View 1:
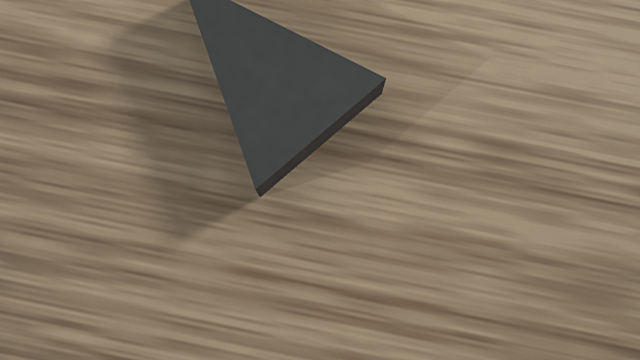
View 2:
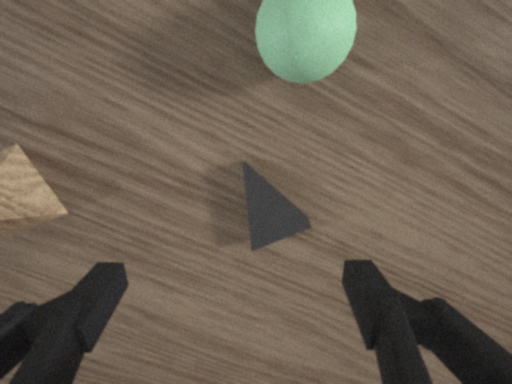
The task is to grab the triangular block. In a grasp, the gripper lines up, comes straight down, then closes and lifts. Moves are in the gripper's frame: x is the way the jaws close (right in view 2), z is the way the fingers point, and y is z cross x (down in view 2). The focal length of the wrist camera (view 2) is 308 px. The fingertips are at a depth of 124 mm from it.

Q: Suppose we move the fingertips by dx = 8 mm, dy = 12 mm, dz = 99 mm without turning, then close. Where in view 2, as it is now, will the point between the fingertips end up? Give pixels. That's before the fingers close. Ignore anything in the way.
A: (254, 196)

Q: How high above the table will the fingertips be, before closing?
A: 8 mm

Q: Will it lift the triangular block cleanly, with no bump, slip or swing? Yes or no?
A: Yes
